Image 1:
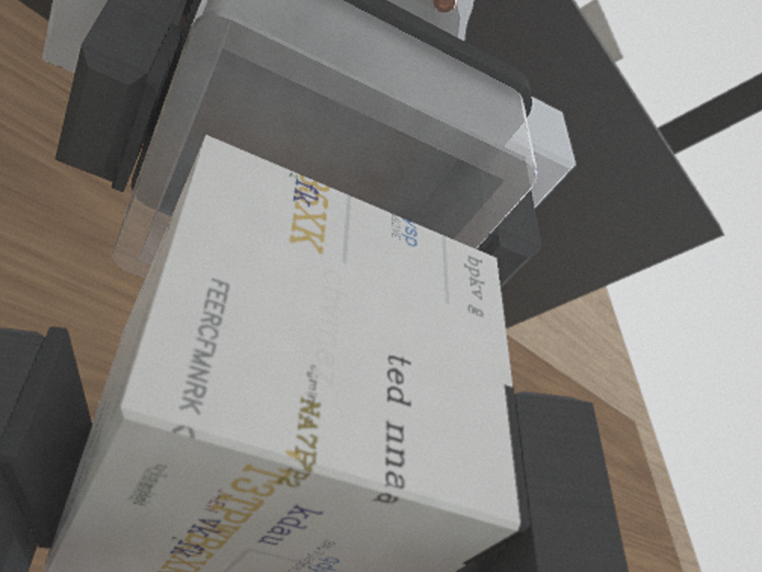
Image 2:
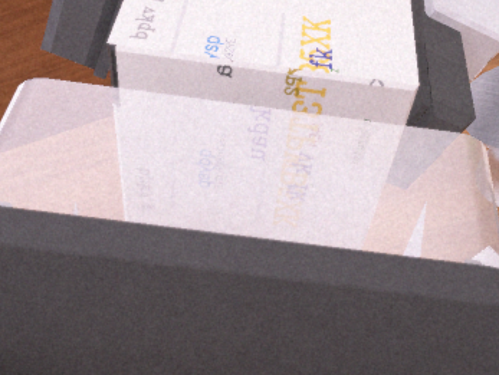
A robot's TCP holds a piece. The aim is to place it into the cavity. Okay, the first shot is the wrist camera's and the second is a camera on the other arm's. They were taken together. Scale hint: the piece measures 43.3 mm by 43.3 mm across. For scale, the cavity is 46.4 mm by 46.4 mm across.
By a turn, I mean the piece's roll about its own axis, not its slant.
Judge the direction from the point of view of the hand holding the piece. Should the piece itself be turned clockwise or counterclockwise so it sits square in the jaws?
counterclockwise
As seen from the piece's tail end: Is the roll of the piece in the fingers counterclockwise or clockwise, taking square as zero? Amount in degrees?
clockwise, 19°
